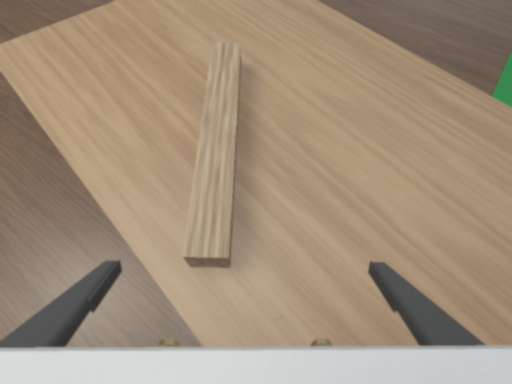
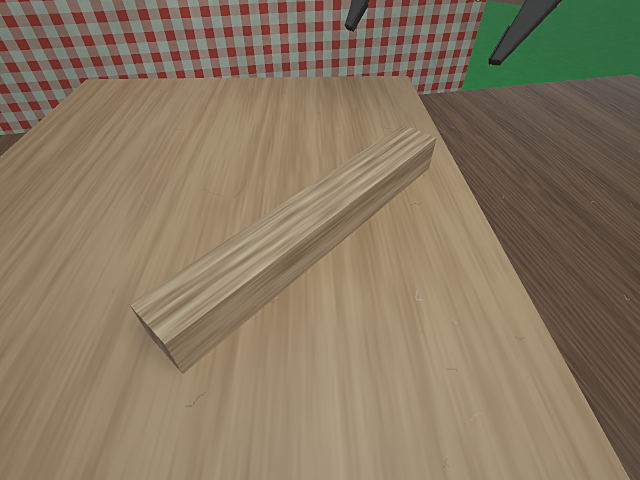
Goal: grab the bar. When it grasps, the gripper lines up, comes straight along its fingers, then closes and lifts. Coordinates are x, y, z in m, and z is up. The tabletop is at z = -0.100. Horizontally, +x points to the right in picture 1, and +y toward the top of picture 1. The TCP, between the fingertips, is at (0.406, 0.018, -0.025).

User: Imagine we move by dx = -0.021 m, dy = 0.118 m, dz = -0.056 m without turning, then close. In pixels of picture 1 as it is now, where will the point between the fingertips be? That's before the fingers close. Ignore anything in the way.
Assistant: (222, 136)

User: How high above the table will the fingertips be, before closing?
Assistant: 0.019 m

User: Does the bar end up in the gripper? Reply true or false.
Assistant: true
